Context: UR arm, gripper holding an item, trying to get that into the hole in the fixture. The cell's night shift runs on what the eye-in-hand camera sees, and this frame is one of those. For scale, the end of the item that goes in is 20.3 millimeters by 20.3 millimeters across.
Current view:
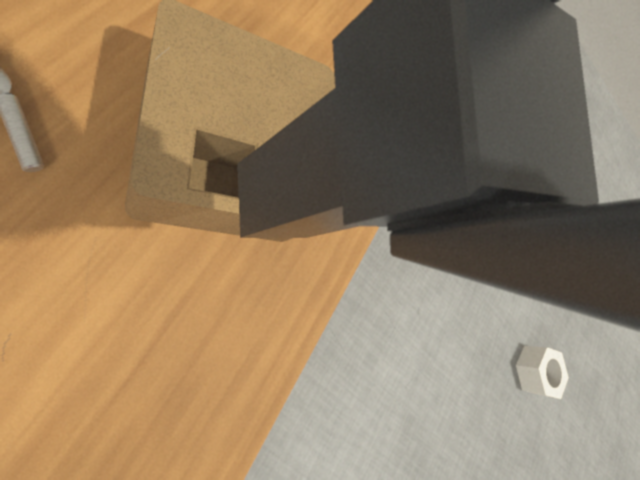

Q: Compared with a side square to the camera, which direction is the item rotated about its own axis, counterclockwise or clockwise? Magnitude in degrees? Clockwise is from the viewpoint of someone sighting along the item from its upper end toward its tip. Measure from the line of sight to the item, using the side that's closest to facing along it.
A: 24° clockwise
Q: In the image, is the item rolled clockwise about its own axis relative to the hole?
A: no
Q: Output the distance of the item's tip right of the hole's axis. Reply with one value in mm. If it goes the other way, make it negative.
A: 3.8
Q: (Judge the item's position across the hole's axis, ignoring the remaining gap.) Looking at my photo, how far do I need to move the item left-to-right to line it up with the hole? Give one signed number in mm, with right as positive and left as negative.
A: -3.8 mm
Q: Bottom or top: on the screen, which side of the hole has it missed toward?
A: bottom
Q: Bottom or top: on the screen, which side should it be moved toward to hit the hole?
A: top
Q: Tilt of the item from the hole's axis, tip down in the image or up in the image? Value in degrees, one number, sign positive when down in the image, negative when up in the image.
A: -3
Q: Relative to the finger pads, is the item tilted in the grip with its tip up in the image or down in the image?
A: down
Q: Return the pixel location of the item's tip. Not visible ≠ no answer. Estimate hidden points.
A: (272, 202)
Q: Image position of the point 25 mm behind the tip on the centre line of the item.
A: (320, 181)
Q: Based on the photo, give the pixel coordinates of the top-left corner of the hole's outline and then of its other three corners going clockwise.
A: (196, 128), (256, 144), (251, 199), (189, 187)
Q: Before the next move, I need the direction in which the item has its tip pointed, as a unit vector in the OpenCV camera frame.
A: [-0.54, 0.11, 0.83]
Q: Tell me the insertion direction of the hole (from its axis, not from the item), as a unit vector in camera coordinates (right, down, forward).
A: [-0.50, 0.16, 0.85]
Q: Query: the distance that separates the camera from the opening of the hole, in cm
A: 14.9 cm
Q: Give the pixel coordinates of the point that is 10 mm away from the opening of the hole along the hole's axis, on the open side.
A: (232, 155)
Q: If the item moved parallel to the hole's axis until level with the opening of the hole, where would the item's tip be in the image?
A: (231, 227)
